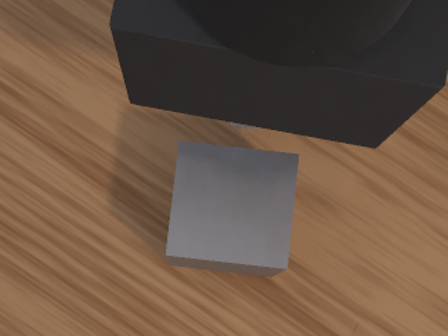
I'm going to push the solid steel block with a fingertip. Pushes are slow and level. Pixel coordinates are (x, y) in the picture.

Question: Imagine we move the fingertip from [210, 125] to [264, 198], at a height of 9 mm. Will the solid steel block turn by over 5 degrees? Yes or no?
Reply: Yes

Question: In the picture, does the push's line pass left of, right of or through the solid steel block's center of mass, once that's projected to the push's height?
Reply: Right of it

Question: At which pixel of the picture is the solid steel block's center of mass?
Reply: [228, 214]

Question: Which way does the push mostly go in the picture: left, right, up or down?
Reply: down
